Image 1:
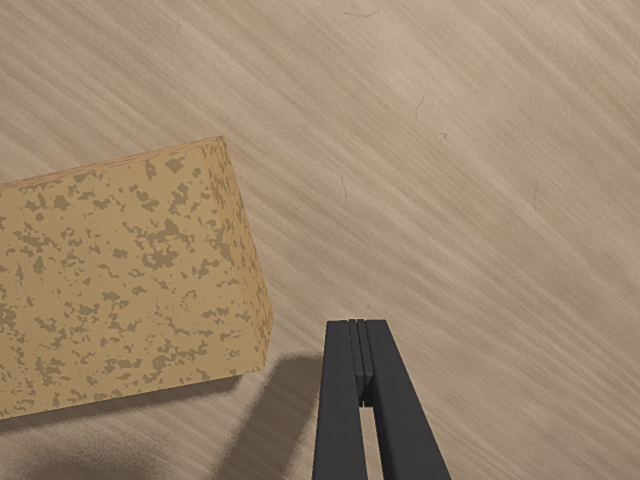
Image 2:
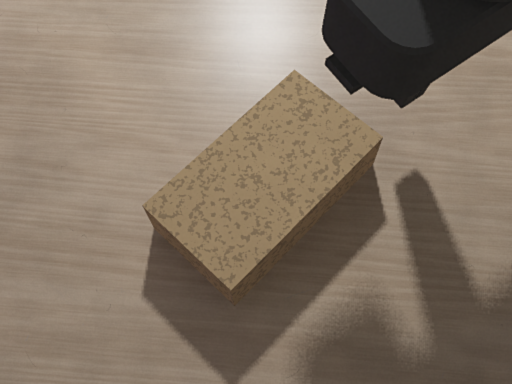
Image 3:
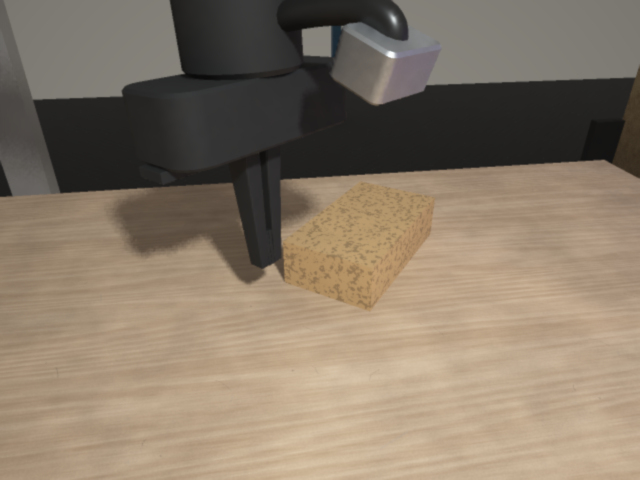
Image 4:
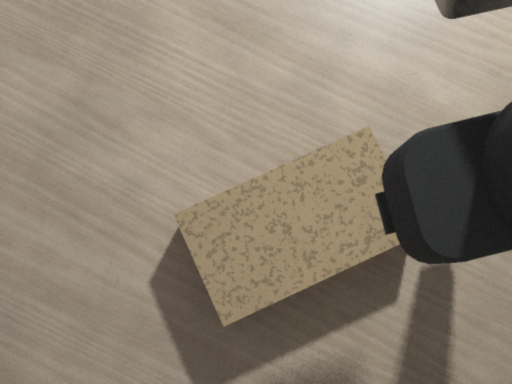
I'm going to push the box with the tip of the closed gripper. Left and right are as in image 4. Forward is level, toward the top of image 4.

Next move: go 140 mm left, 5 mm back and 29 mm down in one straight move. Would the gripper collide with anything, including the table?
Yes.
